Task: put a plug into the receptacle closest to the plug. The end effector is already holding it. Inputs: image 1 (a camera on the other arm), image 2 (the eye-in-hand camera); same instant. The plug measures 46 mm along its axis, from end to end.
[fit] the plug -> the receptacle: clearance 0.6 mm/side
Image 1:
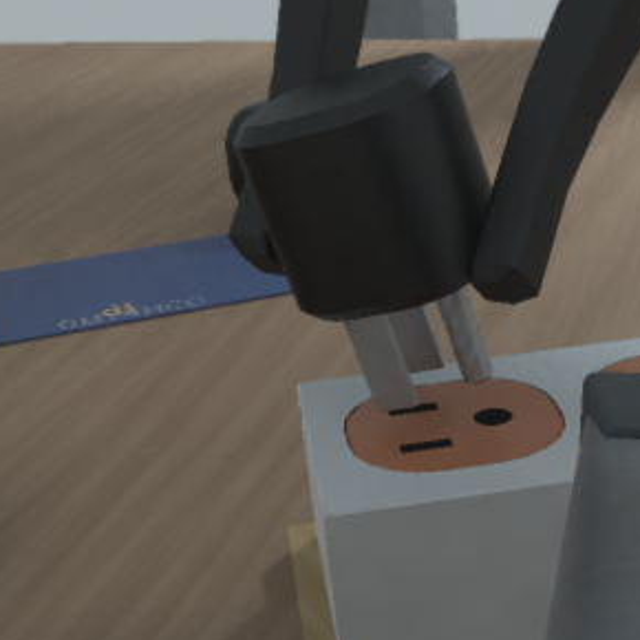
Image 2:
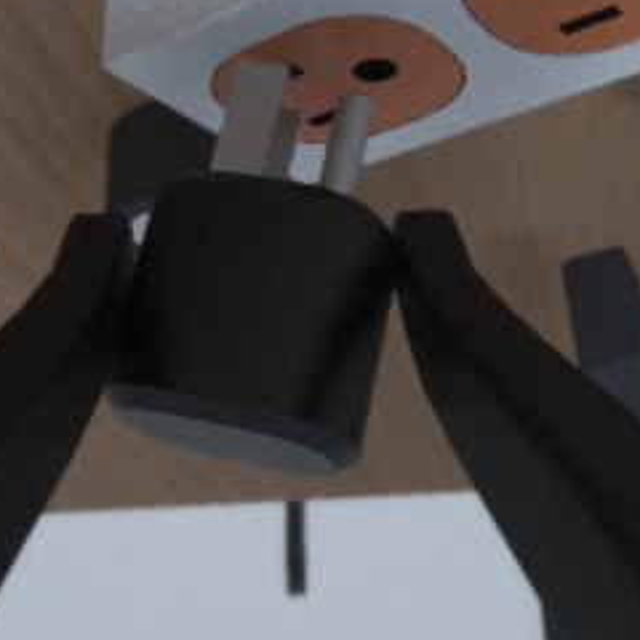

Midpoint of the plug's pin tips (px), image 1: (444, 383)
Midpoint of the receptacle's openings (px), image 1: (453, 422)
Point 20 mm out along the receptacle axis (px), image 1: (443, 294)
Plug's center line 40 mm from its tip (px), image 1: (352, 127)
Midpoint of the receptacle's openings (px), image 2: (337, 85)
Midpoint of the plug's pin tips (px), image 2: (311, 92)
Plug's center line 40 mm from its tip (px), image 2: (238, 397)
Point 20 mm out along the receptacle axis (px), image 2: (342, 224)
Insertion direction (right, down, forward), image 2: [0.00, -0.91, 0.42]
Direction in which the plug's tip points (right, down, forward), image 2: [0.23, -0.92, 0.32]
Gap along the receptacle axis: 3.7 mm
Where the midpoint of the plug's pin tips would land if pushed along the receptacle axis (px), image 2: (310, 67)
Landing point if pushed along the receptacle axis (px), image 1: (446, 406)
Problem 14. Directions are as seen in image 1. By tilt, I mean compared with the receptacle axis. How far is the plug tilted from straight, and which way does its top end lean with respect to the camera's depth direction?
2 degrees, top end away from the camera
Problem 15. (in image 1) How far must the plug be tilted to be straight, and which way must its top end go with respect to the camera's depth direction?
2 degrees, top end toward the camera
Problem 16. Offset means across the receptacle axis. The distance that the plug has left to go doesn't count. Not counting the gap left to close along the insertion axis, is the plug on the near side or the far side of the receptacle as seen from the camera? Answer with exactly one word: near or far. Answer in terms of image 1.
far
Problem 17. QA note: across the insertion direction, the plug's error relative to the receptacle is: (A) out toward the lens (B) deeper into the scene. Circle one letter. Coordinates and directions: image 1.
B
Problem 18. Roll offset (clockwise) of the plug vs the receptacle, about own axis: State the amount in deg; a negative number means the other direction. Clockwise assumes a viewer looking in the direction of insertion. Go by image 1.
29
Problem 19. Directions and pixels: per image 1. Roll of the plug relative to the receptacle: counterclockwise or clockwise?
Clockwise
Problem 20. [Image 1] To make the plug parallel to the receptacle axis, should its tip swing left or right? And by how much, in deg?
Left, 14 degrees
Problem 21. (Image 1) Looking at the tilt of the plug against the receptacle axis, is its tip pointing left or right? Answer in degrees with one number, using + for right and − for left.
14
